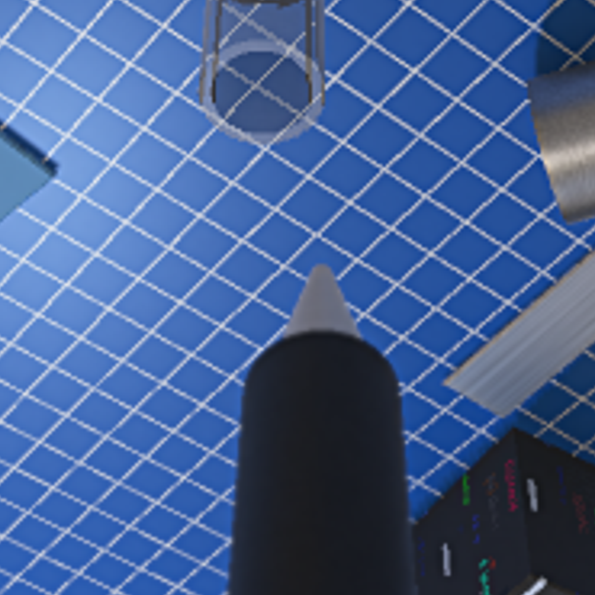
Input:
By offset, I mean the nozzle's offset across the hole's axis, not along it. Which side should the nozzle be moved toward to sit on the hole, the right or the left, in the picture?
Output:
left

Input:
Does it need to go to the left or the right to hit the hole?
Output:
left

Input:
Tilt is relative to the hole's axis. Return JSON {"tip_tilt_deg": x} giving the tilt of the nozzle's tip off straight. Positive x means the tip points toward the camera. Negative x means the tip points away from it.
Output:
{"tip_tilt_deg": -14}

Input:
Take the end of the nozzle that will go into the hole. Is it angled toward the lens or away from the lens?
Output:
Away from the lens

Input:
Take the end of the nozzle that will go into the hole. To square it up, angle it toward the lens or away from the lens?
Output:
Toward the lens
